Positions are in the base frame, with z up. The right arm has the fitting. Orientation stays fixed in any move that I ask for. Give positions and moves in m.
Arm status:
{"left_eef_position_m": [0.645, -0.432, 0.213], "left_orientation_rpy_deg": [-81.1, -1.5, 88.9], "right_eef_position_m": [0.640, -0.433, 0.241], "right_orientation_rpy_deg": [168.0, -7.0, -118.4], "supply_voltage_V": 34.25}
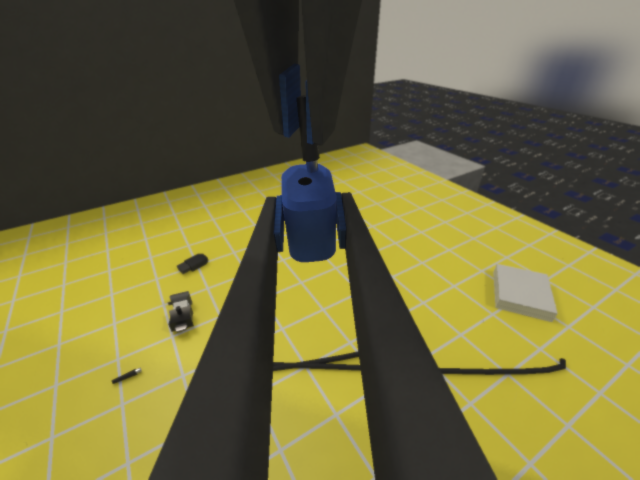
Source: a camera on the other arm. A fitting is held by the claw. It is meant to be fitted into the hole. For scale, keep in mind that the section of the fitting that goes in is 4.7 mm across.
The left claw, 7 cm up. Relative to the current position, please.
[0.000, 0.000, 0.070]
